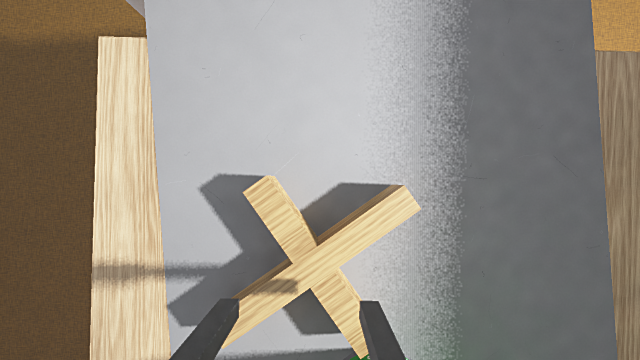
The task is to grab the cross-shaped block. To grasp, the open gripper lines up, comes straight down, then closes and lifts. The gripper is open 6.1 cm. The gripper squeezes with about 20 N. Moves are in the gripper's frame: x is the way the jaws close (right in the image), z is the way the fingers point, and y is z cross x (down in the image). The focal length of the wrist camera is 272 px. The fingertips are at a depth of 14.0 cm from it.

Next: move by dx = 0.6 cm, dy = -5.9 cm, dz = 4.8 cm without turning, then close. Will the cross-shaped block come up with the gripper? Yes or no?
No

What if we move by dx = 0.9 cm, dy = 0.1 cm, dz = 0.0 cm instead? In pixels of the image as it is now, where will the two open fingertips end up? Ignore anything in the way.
(257, 308) and (375, 310)

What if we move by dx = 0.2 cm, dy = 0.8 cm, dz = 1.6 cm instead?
(251, 308) and (357, 310)

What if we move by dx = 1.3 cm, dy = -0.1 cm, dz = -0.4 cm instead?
(264, 307) and (386, 309)

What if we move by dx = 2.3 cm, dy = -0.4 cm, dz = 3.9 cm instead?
(293, 273) and (385, 274)

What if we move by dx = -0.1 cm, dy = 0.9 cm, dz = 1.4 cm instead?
(246, 309) and (353, 311)

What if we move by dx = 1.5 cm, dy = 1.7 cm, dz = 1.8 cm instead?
(275, 321) and (380, 322)

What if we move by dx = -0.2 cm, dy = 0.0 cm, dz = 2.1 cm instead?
(247, 289) and (350, 291)
